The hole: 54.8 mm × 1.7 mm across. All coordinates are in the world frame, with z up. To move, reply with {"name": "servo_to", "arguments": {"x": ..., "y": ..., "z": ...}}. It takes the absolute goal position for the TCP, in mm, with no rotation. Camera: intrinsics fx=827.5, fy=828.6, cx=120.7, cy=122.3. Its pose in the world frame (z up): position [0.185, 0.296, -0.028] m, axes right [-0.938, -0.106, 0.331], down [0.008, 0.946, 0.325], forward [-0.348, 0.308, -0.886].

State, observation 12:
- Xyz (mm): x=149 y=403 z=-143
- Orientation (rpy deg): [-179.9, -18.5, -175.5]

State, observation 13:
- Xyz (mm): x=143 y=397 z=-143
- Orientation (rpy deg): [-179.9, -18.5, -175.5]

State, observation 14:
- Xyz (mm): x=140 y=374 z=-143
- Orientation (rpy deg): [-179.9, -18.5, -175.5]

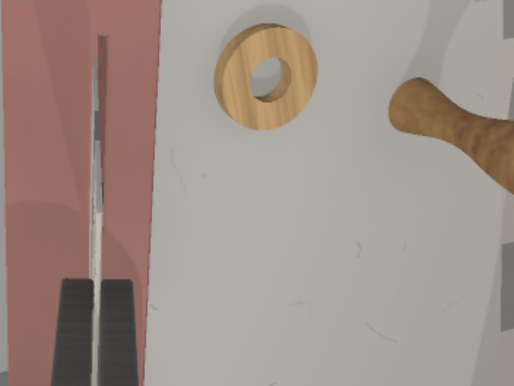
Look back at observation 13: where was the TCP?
x=143 y=397 z=-143

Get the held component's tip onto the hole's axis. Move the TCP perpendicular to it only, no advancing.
{"name": "servo_to", "arguments": {"x": 138, "y": 371, "z": -142}}

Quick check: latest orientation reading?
[-179.9, -18.5, -175.5]
